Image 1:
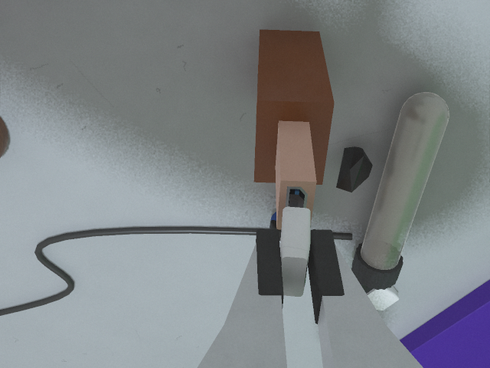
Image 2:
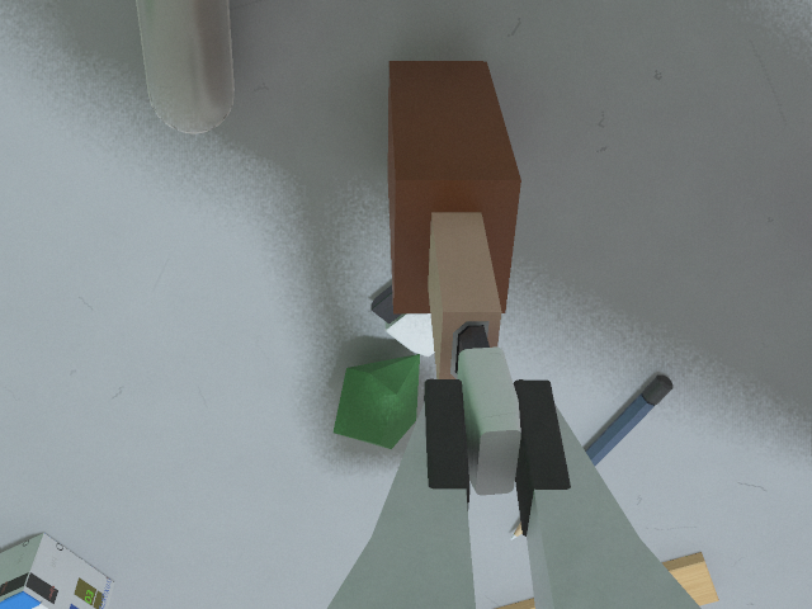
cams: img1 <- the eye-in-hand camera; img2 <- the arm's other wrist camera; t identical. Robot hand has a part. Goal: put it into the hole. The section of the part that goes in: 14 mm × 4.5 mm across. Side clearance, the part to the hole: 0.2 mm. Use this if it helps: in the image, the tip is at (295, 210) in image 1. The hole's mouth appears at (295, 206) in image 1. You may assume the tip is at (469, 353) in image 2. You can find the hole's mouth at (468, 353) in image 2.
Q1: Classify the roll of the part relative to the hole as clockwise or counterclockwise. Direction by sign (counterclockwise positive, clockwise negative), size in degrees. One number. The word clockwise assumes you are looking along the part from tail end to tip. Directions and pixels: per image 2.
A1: 1

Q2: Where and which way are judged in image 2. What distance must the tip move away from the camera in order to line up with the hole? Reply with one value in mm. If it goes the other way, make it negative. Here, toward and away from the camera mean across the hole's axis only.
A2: 1

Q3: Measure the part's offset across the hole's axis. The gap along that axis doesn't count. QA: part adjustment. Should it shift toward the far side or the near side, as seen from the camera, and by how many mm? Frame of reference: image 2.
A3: Far side, 1 mm

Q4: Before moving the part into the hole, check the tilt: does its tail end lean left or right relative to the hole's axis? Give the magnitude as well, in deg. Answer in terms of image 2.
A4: 4 deg right

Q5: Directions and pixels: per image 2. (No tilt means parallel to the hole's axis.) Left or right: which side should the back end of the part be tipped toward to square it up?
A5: Left
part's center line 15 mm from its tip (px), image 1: (294, 243)
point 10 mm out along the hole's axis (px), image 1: (297, 227)
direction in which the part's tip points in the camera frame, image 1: [0.10, -0.61, 0.78]
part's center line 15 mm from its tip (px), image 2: (483, 408)
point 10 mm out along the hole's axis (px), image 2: (473, 388)
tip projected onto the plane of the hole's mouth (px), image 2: (469, 349)
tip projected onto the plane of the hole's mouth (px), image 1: (295, 208)
